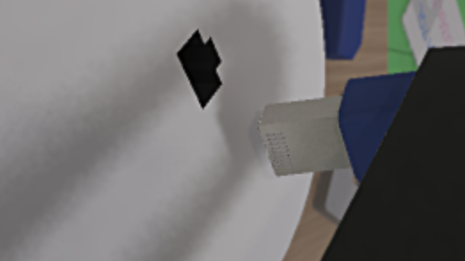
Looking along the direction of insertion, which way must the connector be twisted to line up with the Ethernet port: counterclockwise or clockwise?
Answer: counterclockwise
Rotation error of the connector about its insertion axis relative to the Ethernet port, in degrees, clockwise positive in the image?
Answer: +5
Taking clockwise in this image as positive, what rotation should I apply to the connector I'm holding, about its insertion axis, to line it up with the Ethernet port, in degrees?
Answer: -5°
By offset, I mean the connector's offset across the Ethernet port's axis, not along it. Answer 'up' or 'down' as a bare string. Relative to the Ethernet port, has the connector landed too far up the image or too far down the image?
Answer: down
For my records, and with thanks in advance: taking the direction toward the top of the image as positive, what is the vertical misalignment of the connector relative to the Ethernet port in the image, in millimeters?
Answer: -12.1 mm
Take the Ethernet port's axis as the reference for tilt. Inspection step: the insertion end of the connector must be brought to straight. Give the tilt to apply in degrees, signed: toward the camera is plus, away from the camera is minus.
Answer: -12°
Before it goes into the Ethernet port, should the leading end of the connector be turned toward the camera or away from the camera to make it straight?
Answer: away
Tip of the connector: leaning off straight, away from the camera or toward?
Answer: Toward
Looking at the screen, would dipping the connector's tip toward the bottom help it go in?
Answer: No
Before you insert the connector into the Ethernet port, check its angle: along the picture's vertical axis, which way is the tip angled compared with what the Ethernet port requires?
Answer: Down
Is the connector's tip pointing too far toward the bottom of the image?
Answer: Yes
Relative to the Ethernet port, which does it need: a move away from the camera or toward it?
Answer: toward
